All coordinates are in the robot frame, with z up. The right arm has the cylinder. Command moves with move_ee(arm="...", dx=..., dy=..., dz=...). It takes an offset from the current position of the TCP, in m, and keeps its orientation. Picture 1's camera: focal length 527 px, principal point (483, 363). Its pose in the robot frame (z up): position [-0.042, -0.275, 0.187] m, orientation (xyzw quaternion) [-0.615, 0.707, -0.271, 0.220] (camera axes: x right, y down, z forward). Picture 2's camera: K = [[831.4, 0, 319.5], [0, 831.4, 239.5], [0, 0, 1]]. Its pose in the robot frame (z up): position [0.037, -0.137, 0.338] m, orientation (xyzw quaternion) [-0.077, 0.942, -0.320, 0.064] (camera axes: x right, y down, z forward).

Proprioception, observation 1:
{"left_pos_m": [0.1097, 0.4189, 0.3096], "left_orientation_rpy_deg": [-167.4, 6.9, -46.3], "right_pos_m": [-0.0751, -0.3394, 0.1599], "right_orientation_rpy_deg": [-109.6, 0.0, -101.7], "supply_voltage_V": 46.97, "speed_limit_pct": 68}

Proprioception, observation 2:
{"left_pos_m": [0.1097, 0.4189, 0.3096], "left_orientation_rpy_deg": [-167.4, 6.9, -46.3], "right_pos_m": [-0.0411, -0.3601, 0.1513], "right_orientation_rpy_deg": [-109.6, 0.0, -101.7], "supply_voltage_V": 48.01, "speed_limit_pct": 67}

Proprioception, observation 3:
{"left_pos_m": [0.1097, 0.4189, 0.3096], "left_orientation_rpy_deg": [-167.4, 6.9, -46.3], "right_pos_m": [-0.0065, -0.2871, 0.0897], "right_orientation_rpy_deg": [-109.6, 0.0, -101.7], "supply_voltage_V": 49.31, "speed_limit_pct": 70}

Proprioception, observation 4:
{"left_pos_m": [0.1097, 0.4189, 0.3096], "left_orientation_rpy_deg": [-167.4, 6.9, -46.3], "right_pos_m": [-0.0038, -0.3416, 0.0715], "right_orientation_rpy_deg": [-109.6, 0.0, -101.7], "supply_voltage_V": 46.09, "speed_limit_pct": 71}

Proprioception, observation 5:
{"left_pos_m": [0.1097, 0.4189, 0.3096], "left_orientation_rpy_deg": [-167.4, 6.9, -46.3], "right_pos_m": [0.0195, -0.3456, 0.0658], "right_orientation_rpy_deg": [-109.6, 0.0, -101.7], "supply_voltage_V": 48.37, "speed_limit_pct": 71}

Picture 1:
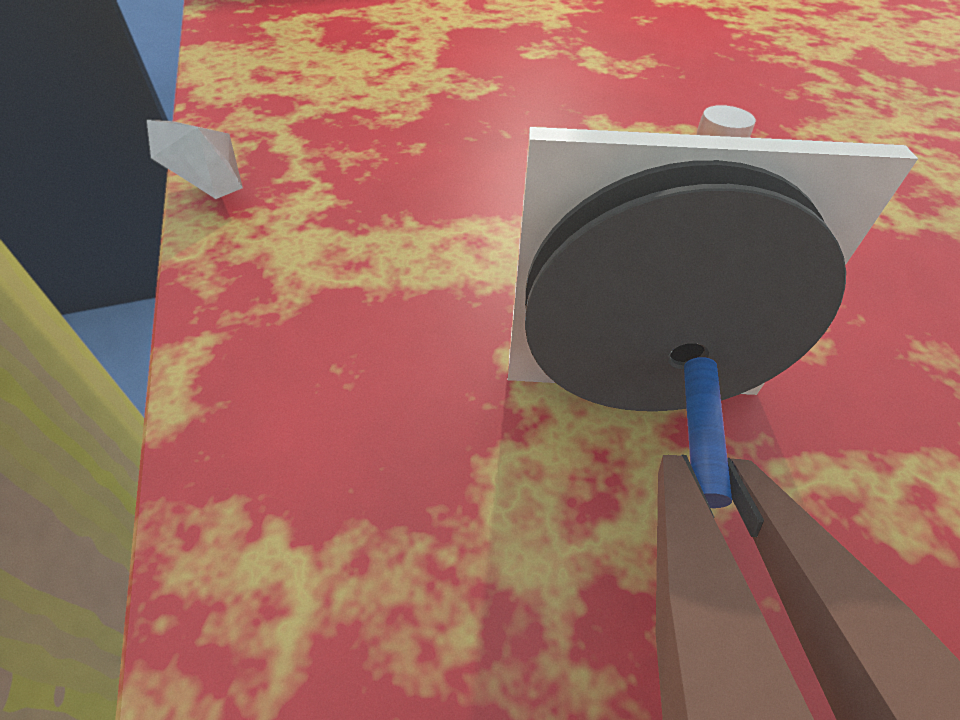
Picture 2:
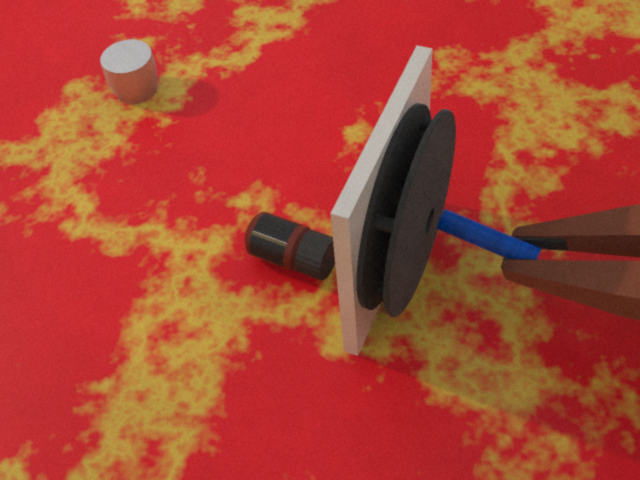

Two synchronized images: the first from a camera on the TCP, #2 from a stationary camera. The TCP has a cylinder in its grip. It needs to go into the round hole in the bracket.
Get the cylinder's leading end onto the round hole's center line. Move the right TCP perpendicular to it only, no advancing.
move_ee(arm="right", dx=0.0005, dy=0.0026, dz=-0.0004)
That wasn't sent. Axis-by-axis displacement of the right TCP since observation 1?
[0.0946, -0.0062, -0.0941]
